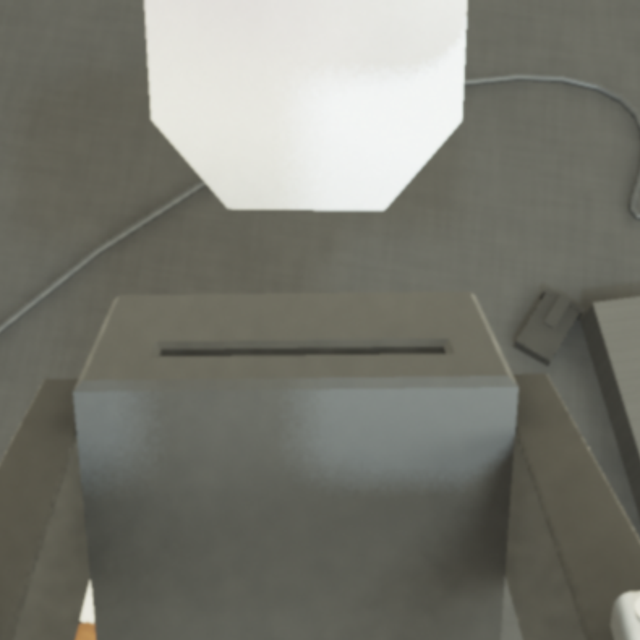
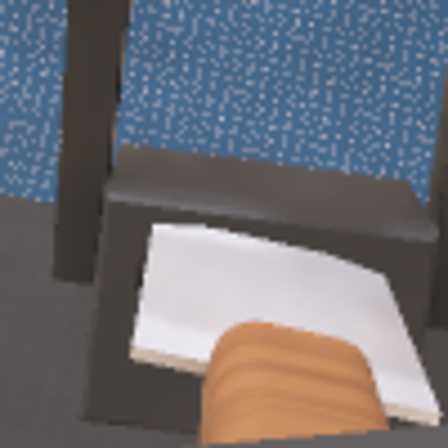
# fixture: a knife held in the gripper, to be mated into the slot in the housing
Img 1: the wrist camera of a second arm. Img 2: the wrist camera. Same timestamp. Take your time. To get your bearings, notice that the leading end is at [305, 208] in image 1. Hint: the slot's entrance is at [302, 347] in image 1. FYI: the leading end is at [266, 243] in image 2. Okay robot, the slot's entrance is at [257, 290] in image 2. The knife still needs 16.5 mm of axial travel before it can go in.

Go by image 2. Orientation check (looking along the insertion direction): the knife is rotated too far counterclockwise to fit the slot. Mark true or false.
False
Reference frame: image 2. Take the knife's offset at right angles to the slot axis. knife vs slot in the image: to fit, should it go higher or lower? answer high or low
low
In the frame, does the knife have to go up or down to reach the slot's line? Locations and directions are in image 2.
It has to go down in the frame.
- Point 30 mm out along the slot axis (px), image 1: [299, 43]
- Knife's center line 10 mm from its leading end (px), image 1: [305, 95]
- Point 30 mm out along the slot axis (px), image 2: [262, 340]
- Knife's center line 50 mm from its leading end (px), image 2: [278, 330]
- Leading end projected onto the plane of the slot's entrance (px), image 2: [263, 220]
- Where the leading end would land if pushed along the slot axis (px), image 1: [306, 377]
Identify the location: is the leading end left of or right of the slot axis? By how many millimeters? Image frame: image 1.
Right, 0.5 mm
